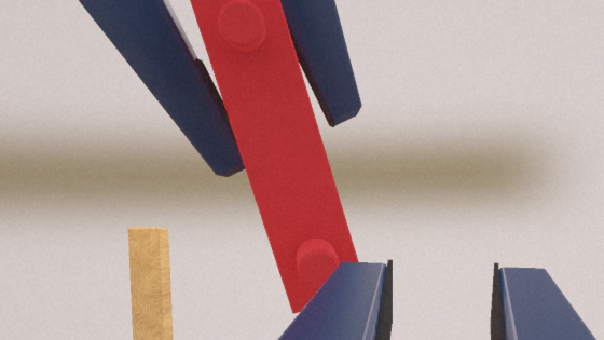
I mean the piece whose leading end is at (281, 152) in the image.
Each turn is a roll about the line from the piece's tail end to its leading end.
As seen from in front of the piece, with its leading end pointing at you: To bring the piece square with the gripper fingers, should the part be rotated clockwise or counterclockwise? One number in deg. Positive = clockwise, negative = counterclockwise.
-9
